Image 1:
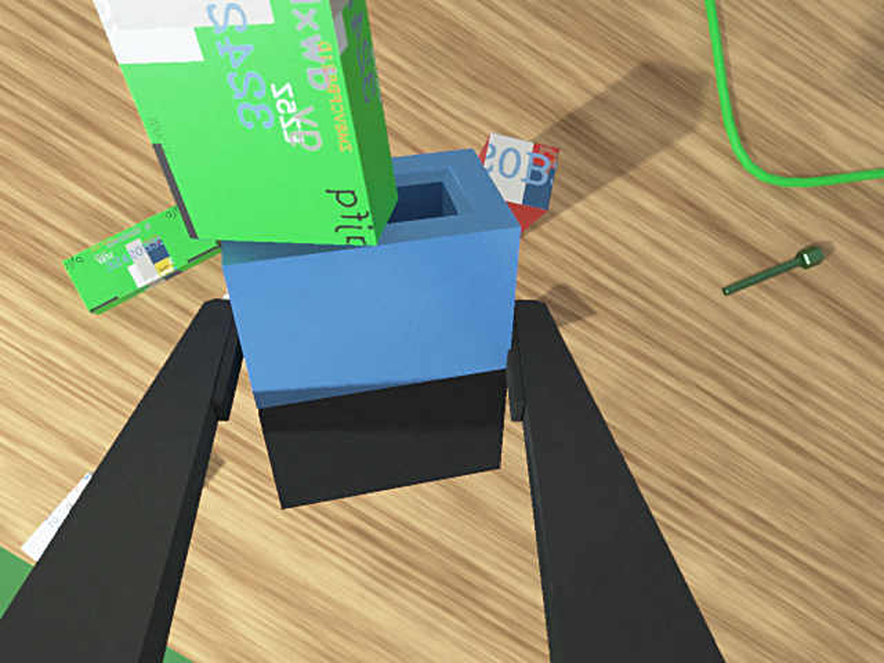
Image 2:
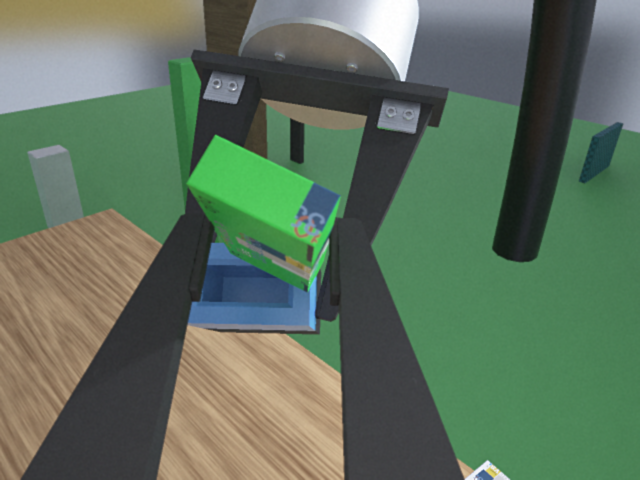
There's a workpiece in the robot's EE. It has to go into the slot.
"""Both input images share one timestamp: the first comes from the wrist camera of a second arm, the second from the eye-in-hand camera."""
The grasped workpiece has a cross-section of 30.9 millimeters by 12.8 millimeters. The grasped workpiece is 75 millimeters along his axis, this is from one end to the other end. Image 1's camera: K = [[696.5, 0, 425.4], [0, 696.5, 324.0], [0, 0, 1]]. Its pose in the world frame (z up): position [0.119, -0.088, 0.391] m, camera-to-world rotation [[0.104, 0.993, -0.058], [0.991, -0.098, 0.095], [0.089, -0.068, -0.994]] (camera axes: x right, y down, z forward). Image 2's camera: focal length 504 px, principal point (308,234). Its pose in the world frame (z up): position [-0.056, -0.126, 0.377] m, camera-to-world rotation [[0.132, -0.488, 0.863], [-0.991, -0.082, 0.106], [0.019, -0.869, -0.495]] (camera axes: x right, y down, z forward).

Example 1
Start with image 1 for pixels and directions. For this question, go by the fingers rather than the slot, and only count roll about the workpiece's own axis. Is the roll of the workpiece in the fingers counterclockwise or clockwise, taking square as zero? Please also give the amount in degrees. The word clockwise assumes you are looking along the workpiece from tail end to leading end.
clockwise, 25°

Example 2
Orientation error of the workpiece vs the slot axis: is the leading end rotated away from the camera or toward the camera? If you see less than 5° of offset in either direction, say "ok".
ok

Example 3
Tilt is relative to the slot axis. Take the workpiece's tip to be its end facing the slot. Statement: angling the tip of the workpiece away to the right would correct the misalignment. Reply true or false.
false

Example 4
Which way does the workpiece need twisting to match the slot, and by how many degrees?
Counterclockwise, 25°

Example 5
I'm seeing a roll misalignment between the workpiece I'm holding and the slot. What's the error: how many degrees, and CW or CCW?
25° CW

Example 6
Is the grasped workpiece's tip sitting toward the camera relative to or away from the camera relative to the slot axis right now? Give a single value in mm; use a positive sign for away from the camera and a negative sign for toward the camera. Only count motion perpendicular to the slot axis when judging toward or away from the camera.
-9.5

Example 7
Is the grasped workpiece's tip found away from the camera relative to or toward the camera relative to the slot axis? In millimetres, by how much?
toward, 9.5 mm

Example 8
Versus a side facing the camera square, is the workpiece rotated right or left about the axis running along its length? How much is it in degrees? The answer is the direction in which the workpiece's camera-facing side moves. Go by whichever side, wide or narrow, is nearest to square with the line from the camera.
left, 29°

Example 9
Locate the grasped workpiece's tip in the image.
(295,220)

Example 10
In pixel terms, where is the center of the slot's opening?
(362,199)

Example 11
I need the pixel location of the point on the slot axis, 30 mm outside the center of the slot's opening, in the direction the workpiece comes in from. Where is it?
(347,18)

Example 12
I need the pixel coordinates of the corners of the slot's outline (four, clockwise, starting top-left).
(268,191), (442,171), (461,208), (272,231)

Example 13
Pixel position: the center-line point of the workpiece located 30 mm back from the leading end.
(241,27)

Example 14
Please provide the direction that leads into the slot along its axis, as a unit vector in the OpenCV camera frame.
[0.01, 0.77, 0.64]

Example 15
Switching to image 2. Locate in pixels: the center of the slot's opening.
(244,282)

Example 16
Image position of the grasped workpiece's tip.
(277,257)

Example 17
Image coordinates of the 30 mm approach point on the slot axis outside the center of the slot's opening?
(224,268)

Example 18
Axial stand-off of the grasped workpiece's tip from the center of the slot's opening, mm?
2.7 mm

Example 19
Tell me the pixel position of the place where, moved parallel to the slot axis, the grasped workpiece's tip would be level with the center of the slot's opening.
(278,259)

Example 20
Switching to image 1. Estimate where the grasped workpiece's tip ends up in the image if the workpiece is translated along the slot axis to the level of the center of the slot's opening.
(297,235)
